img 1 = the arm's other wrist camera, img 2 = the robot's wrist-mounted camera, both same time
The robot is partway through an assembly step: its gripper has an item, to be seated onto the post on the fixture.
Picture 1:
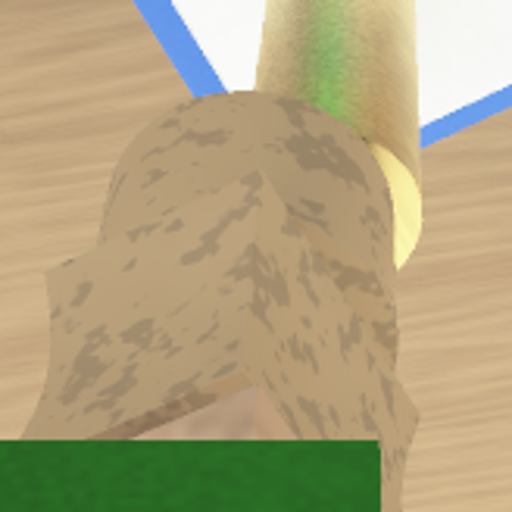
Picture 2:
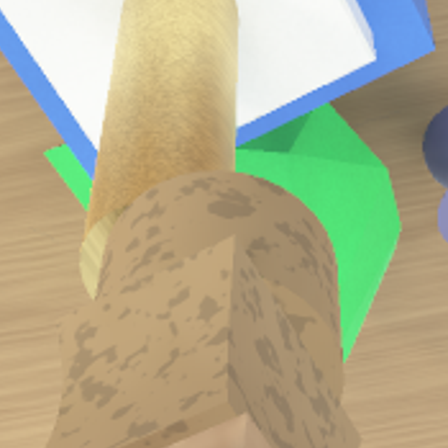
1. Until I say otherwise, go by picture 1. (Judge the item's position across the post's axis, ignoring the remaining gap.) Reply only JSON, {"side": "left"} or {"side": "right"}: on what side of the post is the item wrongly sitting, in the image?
{"side": "left"}

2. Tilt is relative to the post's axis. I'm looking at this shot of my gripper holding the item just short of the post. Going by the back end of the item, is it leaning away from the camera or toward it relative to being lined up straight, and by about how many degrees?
Away from the camera, 2°
